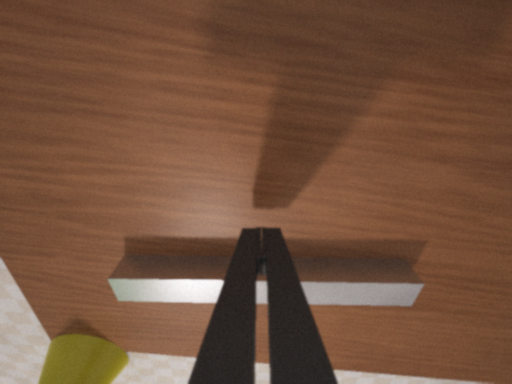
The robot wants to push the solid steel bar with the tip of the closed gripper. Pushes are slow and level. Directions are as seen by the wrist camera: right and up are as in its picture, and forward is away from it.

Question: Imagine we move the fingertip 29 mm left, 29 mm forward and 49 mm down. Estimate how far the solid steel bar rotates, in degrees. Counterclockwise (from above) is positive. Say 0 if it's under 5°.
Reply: 20

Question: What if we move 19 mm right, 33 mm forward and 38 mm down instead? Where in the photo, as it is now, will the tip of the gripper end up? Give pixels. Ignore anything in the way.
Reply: (289, 285)

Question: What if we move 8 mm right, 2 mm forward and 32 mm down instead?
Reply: (277, 297)

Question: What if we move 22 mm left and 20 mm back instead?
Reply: (208, 245)

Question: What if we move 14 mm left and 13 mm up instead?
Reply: (232, 209)

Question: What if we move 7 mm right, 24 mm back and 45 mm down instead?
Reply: (281, 362)

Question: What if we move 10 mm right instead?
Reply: (281, 235)
